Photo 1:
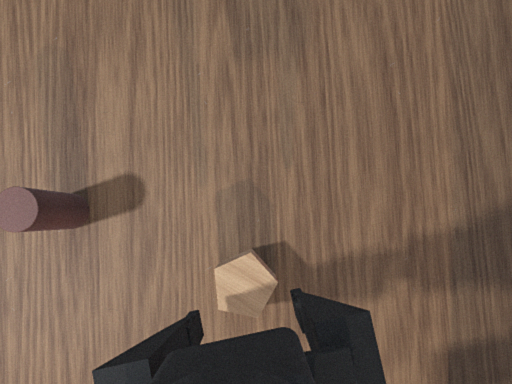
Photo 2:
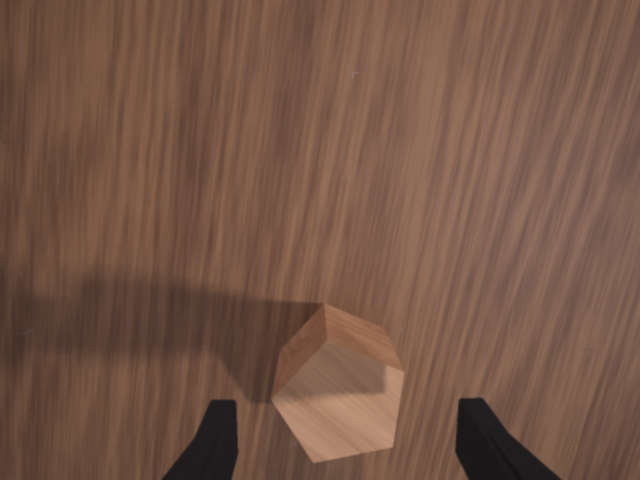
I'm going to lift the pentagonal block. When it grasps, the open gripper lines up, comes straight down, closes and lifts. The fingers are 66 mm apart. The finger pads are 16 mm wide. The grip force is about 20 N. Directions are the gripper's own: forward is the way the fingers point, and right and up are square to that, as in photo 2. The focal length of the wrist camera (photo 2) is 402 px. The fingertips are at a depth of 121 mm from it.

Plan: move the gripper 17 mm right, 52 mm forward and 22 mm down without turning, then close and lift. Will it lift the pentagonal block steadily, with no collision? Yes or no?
No

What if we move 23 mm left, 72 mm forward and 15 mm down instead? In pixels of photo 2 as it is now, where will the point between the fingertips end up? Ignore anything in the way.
(287, 360)

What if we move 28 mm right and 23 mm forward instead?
(419, 386)
